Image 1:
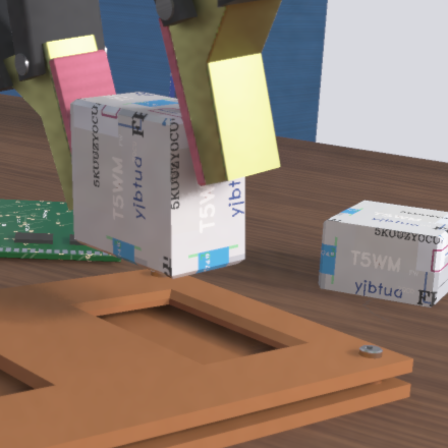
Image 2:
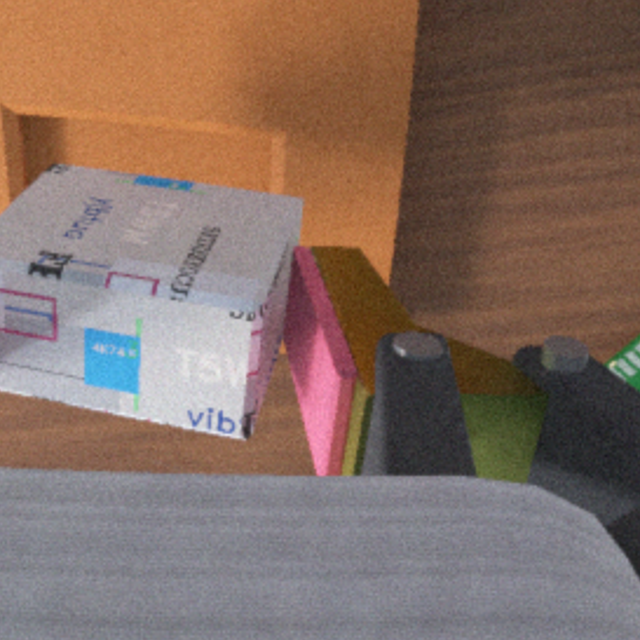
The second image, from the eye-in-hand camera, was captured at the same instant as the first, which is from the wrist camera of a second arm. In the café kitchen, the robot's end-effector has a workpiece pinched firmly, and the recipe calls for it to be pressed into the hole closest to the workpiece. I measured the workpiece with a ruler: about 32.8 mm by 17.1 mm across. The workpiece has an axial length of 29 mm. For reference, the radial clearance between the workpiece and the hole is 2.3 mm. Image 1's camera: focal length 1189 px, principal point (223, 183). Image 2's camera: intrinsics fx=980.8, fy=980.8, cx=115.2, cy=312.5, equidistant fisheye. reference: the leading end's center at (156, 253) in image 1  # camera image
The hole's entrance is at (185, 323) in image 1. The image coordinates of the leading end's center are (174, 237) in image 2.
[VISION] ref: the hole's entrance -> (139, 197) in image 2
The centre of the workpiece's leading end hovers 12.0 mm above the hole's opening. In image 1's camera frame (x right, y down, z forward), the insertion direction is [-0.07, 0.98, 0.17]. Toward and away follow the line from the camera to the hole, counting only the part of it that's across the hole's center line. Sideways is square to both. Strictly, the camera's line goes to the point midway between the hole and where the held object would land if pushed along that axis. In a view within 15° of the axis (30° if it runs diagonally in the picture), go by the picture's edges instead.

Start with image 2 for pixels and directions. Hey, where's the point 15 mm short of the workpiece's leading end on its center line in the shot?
(141, 289)
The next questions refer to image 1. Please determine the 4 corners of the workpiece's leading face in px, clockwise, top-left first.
(80, 243), (142, 231), (237, 263), (173, 278)
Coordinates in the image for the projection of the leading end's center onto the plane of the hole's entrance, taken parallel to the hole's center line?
(153, 312)
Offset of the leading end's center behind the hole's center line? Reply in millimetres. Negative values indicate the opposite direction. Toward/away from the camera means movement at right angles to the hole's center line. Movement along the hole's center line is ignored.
5.8
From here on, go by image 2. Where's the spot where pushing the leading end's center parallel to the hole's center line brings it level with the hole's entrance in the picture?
(197, 196)
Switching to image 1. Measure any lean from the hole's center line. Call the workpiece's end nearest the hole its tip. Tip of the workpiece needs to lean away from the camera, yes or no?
No
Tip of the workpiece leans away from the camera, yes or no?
Yes
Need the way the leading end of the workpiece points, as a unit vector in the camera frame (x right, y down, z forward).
[0.00, 0.98, 0.22]
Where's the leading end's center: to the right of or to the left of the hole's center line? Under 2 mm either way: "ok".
left
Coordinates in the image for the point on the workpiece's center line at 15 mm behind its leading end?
(155, 178)
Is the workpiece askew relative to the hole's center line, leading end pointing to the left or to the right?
right
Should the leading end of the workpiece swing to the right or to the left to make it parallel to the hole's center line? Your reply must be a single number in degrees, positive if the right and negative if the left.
-4
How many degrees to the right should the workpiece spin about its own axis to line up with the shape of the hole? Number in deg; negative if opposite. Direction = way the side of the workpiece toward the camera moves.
2
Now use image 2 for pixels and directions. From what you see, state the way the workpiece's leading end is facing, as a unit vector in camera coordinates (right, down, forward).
[0.31, -0.48, 0.82]
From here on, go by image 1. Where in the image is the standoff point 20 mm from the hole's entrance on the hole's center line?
(192, 221)
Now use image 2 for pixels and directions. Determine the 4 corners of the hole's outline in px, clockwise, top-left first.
(13, 116), (270, 142), (264, 279), (26, 245)
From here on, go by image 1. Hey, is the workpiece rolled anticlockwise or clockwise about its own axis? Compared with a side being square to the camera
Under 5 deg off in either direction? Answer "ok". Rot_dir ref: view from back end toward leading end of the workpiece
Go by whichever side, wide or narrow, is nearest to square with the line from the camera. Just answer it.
anticlockwise
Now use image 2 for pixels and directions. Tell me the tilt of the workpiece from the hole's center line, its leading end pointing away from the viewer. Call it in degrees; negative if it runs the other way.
5
